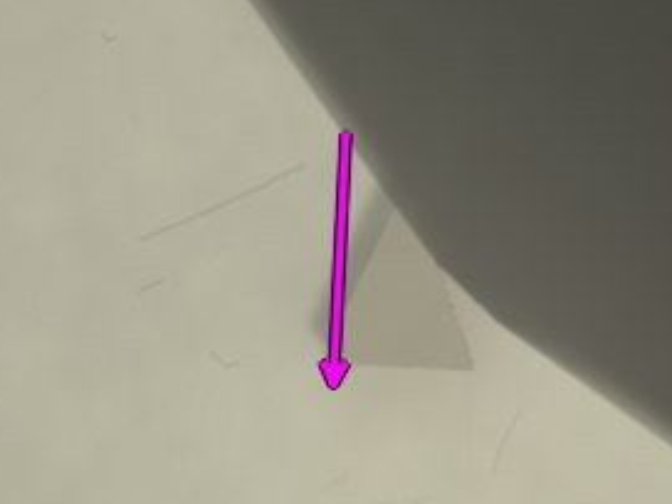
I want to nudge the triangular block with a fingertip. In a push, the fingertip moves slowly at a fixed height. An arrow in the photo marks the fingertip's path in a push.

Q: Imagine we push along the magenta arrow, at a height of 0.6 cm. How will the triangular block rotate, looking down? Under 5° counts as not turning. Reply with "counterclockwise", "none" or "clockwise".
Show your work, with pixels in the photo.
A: The push goes from [345, 134] to [333, 383].
In the photo, it goes mostly down.
The center of mass is at [403, 305].
The push's line passes left of the center of mass.
Pushing down, left of the center of mass, turns it counterclockwise.
Answer: counterclockwise
